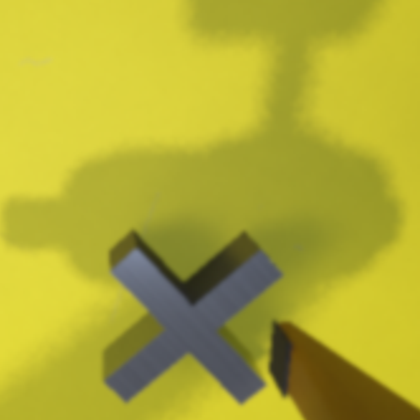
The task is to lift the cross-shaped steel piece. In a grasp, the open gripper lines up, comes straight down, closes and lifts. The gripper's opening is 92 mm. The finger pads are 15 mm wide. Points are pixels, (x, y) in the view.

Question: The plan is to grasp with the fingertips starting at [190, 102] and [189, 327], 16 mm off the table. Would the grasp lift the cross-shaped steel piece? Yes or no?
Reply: No
